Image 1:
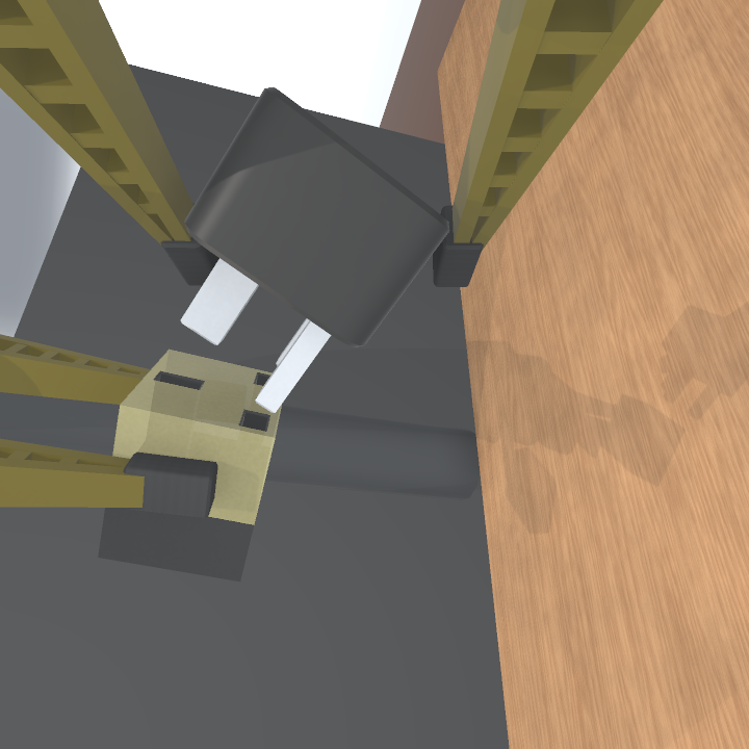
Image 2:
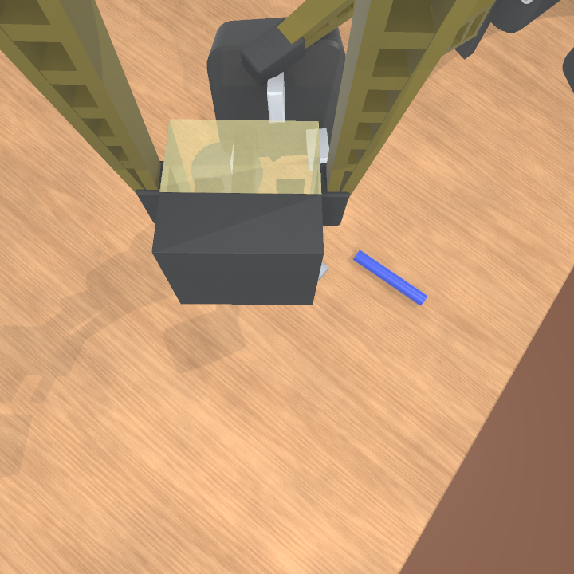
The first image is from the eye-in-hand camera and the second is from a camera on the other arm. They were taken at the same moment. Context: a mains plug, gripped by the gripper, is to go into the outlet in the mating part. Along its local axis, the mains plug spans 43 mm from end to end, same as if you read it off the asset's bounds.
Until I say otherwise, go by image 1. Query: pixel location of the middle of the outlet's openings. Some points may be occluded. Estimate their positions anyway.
(216, 388)
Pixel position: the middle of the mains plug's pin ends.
(234, 354)
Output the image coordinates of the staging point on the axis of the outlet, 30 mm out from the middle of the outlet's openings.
(244, 247)
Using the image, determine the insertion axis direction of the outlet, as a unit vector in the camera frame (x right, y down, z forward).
[-0.27, 0.91, 0.31]
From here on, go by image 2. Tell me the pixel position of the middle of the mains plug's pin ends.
(278, 136)
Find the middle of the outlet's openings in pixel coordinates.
(247, 161)
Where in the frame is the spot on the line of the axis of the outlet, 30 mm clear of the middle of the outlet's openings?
(251, 74)
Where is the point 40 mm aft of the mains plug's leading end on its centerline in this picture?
(279, 77)
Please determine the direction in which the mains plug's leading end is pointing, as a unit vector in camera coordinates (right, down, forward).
[0.00, 0.72, -0.69]
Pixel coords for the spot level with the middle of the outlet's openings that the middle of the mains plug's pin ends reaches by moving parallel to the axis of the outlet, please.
(277, 169)
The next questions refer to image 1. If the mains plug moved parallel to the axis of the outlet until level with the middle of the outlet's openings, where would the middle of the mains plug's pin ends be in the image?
(224, 405)
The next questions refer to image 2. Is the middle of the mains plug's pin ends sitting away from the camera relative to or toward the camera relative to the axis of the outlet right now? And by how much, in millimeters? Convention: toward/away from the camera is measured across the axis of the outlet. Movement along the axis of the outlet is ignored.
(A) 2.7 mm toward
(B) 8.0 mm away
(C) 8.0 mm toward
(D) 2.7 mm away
D
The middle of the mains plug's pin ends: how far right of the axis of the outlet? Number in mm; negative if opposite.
7.7
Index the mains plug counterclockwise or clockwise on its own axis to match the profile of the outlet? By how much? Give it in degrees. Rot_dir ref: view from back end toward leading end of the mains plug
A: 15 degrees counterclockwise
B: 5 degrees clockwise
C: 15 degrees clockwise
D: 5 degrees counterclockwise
D
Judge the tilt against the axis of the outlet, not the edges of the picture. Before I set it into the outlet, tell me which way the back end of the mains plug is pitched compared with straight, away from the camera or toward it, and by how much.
Away from the camera by 20°
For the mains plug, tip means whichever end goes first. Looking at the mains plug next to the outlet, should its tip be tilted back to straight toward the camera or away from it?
Its tip should be tilted back away from the camera.
